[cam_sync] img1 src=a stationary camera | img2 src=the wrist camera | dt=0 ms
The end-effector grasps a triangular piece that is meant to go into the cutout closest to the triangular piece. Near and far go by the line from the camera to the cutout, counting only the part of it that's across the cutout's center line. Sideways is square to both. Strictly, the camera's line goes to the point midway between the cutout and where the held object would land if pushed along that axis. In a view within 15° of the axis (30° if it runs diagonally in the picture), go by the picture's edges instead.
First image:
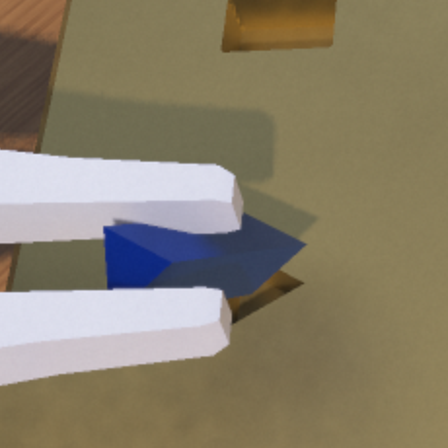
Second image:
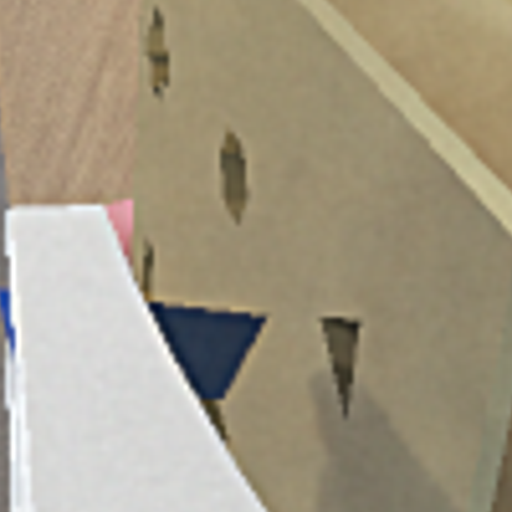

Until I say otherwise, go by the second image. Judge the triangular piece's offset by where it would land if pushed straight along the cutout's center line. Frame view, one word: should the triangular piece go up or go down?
down
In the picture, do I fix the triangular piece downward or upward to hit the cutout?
Fix it downward in the picture.
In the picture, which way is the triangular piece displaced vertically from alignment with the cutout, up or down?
Up
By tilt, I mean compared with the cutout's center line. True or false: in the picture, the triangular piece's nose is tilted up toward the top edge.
False
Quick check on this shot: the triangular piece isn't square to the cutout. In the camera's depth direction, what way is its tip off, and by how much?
Away from the camera, 32.6°
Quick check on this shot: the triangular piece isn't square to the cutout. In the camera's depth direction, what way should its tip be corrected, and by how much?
Toward the camera, 32.6°
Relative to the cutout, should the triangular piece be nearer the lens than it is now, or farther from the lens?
Nearer
